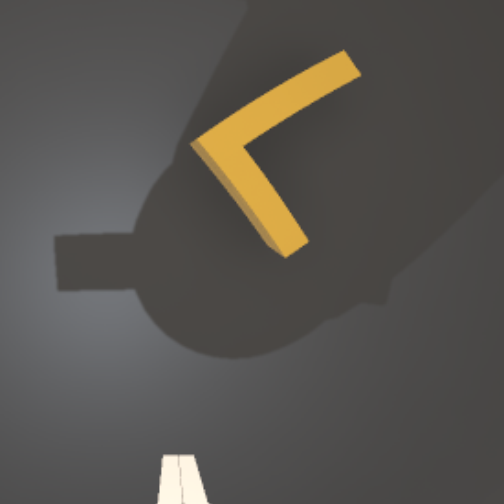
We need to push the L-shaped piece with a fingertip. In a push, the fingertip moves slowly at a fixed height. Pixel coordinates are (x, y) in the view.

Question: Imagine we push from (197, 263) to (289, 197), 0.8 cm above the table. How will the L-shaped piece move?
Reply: It slides, and turns counterclockwise by about 30° (seen from above).
